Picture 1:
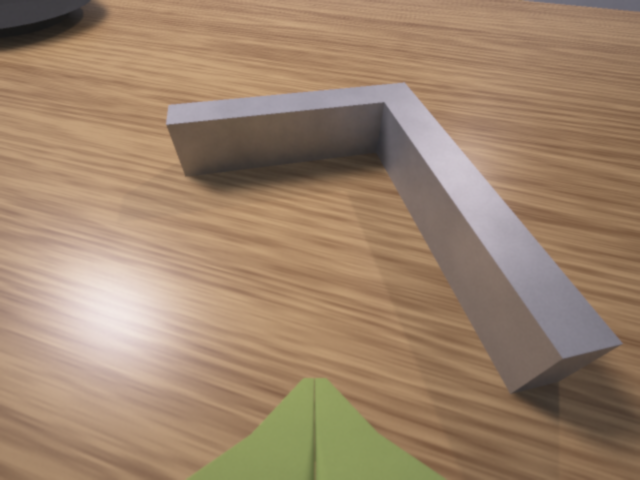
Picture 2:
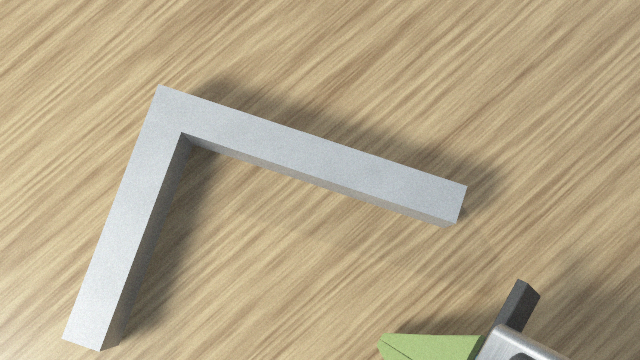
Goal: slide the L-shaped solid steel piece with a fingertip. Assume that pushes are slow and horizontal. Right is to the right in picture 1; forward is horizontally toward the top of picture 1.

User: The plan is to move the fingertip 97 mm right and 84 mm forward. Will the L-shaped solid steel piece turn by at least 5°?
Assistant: Yes

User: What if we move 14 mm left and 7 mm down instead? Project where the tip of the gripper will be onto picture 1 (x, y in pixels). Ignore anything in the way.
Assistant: (275, 387)
